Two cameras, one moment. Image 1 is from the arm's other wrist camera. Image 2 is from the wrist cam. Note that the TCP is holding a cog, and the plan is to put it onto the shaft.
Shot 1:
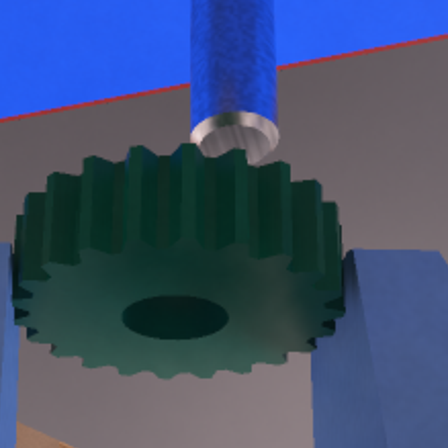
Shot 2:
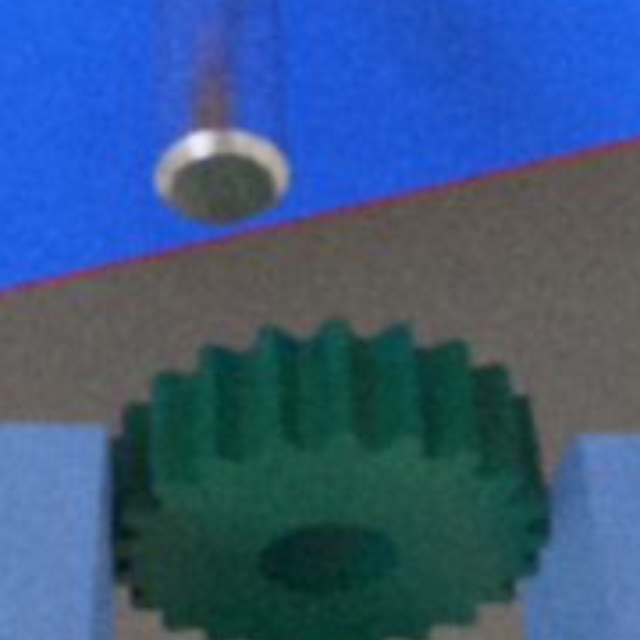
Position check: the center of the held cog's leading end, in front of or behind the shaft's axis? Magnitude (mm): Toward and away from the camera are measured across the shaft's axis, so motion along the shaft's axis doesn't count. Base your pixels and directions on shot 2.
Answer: Behind, 7.5 mm
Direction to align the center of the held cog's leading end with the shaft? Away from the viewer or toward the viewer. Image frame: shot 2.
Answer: Toward
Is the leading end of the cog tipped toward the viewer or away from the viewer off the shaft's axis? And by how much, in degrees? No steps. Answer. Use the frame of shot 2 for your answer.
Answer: Away, 3.0 degrees
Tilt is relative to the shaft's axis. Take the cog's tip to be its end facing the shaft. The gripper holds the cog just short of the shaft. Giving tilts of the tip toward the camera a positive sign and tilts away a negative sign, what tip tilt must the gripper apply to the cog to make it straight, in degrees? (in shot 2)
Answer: +3.0°
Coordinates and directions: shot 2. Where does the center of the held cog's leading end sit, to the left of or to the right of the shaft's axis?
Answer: Right
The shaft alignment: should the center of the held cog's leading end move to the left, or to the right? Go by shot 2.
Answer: Left
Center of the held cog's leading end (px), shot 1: (176, 234)
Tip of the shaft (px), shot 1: (234, 147)
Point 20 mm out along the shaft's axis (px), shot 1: (237, 348)
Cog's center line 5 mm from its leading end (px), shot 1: (175, 292)
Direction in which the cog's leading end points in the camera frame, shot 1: [0.05, -0.93, 0.36]
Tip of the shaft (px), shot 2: (222, 189)
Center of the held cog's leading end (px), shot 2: (321, 455)
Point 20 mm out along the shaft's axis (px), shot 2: (230, 486)
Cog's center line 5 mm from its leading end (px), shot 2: (325, 527)
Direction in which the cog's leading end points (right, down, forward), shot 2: [-0.01, -0.88, 0.47]
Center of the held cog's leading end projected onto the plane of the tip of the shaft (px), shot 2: (310, 266)
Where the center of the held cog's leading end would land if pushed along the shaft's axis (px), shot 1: (177, 92)
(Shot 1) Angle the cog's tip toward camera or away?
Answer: away
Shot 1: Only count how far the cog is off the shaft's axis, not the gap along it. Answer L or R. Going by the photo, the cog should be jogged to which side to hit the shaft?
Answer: R
